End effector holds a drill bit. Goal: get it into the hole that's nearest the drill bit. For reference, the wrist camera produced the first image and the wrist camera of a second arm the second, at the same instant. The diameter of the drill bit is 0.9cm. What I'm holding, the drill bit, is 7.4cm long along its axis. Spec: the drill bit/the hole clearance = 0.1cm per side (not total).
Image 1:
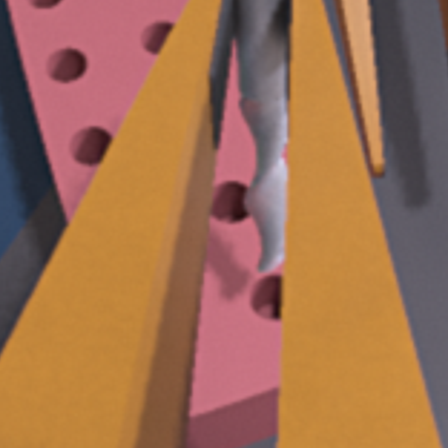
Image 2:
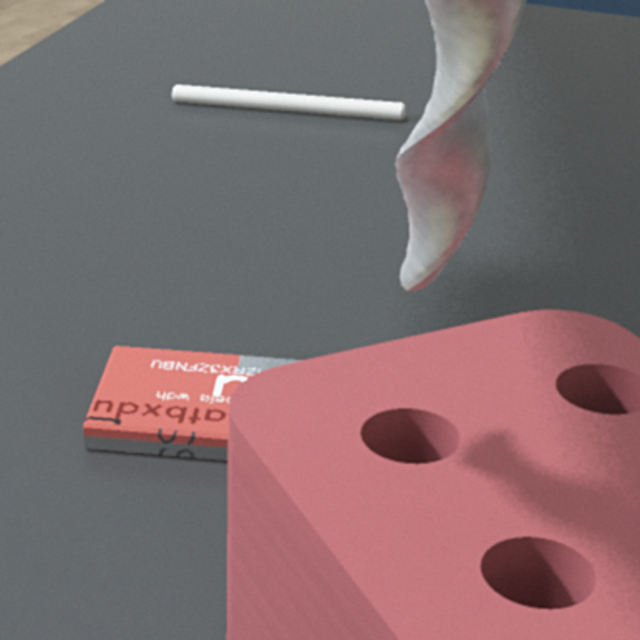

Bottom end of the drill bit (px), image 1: (271, 258)
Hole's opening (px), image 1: (275, 297)
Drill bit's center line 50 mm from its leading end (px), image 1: (263, 45)
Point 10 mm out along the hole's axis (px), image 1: (273, 280)
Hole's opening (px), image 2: (410, 435)
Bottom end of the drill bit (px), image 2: (425, 261)
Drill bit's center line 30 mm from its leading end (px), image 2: (465, 36)
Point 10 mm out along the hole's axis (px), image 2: (416, 359)
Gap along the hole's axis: 22 mm
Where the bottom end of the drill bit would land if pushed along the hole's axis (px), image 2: (410, 435)
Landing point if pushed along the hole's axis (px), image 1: (275, 297)

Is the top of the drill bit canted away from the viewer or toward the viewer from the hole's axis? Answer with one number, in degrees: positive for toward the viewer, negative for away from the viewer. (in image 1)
-21

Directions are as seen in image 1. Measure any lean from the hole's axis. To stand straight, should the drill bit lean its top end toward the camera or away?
toward

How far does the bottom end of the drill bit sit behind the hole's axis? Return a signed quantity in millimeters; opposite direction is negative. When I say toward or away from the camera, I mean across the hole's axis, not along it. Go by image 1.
0
